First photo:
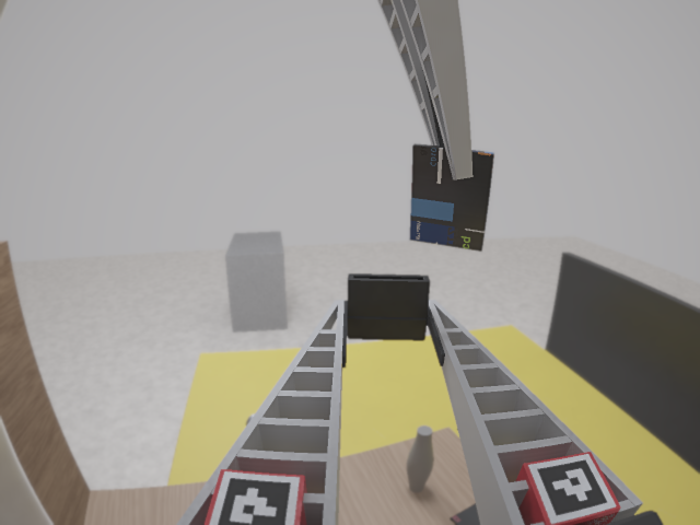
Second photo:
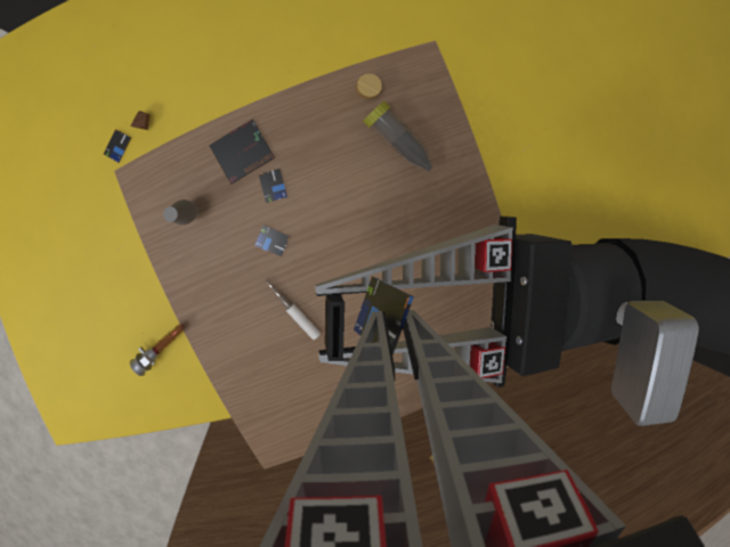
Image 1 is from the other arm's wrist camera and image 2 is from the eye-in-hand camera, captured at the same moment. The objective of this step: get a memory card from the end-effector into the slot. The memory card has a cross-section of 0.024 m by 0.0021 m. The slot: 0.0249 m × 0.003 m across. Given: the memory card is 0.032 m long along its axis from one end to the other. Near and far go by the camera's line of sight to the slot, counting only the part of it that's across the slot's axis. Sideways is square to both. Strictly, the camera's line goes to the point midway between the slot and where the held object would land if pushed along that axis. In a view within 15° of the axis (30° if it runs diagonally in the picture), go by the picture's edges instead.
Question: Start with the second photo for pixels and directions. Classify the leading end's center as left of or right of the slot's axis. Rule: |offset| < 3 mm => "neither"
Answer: Right

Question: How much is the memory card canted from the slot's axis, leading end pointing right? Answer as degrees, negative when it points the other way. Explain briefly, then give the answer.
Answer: Leading end at (364, 303)
30 mm back along its center line: (397, 326)
If it were straight, that would be at (378, 325)
The difference has a component of 18.4 px right
At about 2.83 px/mm, that's 18.4 / 2.83 = 6.5 mm
Its tail end leans asin(6.5 / 30) = 13° that way, so its leading end points left
Final answer: -13

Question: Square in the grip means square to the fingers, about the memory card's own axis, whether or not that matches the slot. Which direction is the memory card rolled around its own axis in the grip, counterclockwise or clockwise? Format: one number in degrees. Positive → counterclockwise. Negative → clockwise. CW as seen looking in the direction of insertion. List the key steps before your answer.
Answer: Across its leading end, its midline runs from (355, 330) to (373, 276)
Square in the fingers, that would run from (365, 330) to (363, 275)
So it's rolled about 23° clockwise
Final answer: -23

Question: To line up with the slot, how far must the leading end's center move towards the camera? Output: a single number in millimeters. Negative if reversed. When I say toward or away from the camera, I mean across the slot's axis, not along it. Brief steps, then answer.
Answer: The second photo: leading end at (364, 303), slot at (336, 332)
The first photo: leading end at (445, 244), slot at (388, 277)
Let g be the gap along the axis, d the offset away from the second photo's camera, and s the offset to the right in the second photo
s ≈ 16.3 mm
In the second photo it looks -8.2 mm out along the axis: 0.34 g + 0.93 d - 0.12 s = -8.2
In the first photo it looks 11.2 mm out along the axis: 0.94 g - 0.15 d - 0.3 s = 11.2
Solving: g = 15.2 mm, d = -12.3 mm
Final answer: -12.3

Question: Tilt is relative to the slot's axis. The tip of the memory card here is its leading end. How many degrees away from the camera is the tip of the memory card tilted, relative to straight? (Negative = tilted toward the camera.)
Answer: -7°

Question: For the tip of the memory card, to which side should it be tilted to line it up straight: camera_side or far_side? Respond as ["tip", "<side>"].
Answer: ["tip", "far_side"]

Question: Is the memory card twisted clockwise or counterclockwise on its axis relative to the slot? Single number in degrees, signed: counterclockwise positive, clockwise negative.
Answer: -18

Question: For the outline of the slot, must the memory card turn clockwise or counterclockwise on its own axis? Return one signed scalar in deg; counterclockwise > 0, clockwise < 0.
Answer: 18
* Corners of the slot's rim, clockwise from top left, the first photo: (354, 275), (423, 276), (423, 279), (353, 278)
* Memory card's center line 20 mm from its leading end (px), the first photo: (450, 186)
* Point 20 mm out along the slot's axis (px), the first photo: (390, 222)
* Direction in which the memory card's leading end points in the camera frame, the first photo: [0.03, 0.85, 0.52]
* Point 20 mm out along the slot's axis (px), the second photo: (340, 347)
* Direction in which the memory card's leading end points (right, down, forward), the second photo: [-0.40, -0.20, 0.89]
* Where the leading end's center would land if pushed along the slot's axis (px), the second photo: (359, 295)
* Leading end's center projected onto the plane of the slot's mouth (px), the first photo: (442, 288)
